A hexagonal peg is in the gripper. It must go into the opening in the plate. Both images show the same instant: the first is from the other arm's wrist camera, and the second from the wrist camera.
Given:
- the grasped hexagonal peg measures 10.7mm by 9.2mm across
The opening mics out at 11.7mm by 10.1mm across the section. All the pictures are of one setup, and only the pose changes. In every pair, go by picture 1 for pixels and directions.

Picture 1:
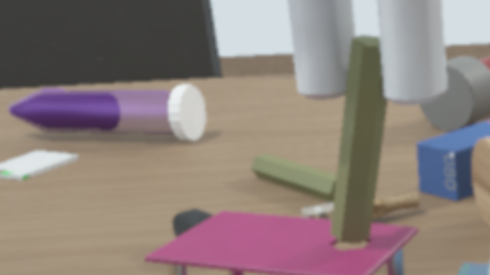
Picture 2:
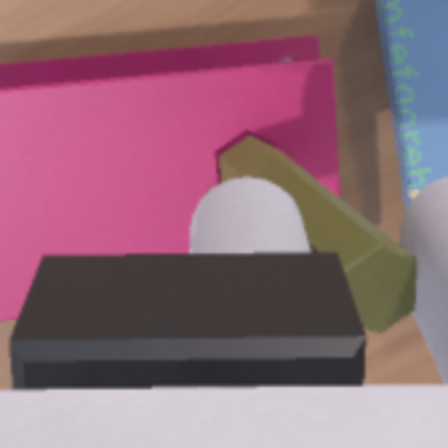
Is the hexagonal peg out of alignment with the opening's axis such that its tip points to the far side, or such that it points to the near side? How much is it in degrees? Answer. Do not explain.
Far side, 6 deg

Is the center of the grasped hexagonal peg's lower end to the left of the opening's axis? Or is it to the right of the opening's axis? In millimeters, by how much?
0 mm

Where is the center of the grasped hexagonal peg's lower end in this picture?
[350, 236]

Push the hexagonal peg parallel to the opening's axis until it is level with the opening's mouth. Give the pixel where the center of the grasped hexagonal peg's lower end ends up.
[350, 242]

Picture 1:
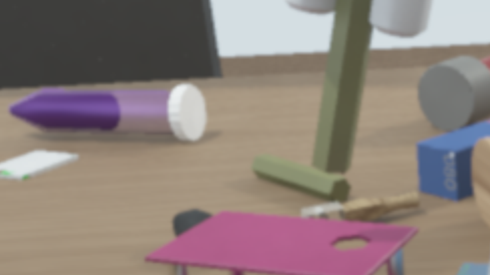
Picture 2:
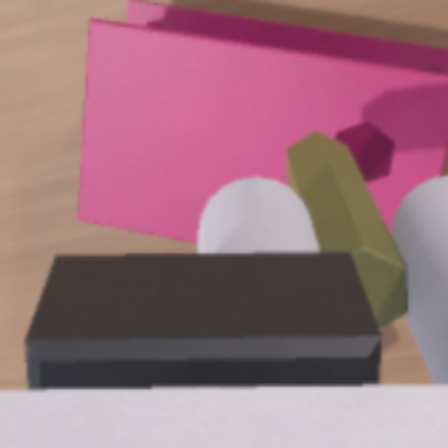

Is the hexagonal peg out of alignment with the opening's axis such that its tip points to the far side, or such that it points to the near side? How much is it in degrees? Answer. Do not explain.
Far side, 4 deg

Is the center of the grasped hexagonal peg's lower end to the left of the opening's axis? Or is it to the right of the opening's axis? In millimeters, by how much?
Left, 3 mm

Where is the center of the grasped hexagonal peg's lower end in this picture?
[330, 167]

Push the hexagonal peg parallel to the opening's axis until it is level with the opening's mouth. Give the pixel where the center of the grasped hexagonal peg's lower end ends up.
[338, 236]

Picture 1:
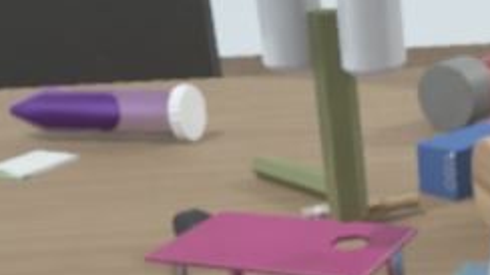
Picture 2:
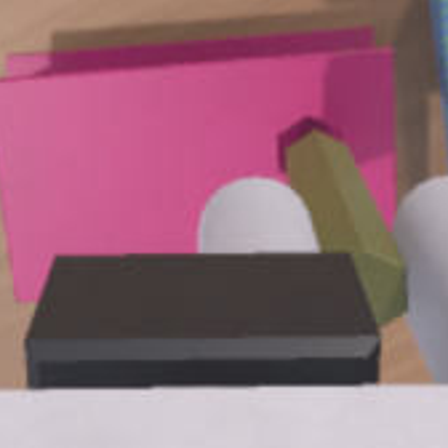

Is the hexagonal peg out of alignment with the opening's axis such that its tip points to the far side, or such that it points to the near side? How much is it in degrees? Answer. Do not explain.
0 deg

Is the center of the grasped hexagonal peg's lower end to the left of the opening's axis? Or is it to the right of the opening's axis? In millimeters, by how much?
0 mm

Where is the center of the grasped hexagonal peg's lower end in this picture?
[349, 217]

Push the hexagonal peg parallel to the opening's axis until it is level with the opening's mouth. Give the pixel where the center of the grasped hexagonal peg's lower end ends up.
[352, 242]

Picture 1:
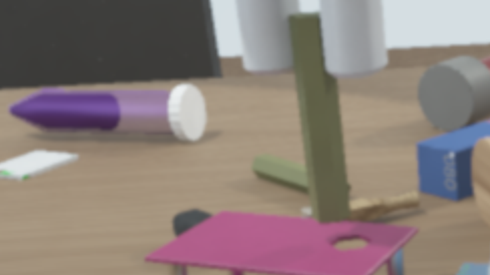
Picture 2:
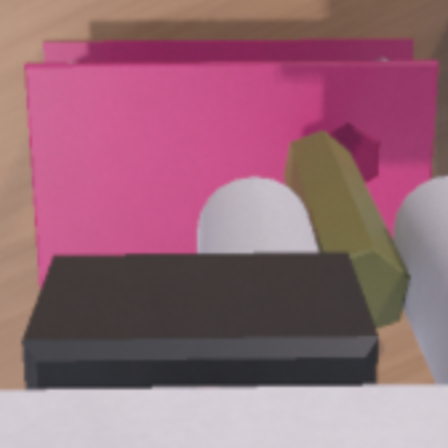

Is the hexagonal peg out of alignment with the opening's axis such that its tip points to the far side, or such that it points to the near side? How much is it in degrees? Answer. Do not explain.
0 deg

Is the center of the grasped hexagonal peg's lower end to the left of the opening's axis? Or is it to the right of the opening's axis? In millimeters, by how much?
Left, 4 mm

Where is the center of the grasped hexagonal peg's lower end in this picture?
[331, 217]

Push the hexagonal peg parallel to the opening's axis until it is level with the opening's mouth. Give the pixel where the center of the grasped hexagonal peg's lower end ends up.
[333, 239]

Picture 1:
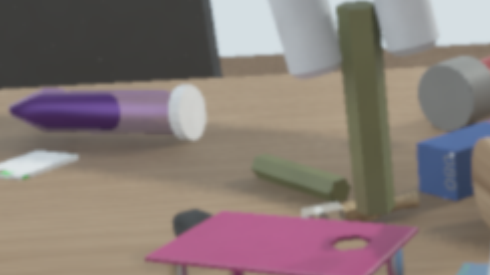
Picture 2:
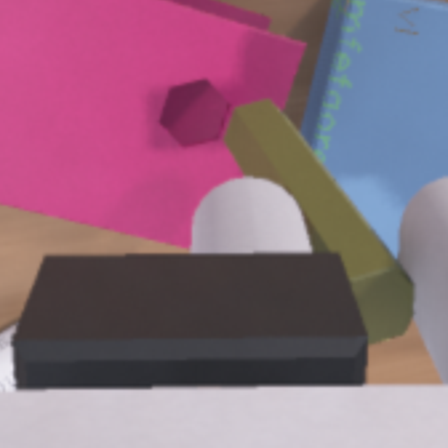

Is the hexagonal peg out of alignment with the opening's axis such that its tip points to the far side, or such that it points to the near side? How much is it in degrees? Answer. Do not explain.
Far side, 5 deg

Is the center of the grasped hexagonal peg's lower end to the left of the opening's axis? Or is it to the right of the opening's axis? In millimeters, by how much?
Right, 8 mm

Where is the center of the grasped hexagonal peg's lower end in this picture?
[375, 209]

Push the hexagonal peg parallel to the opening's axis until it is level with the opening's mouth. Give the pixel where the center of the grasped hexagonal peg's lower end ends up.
[378, 241]

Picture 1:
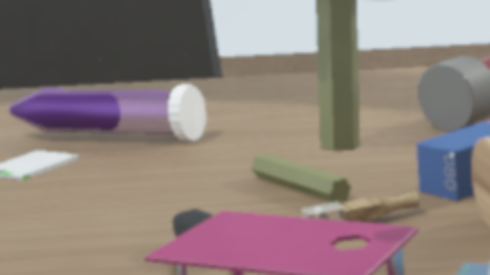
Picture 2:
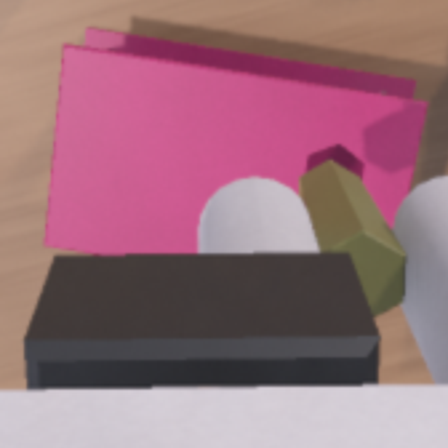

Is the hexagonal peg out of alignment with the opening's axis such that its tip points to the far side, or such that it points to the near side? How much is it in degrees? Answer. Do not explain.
Near side, 5 deg

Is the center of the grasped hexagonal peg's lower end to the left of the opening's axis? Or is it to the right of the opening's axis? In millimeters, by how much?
0 mm

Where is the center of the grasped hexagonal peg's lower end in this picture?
[340, 148]

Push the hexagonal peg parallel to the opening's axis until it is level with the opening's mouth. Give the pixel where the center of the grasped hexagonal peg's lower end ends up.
[349, 237]
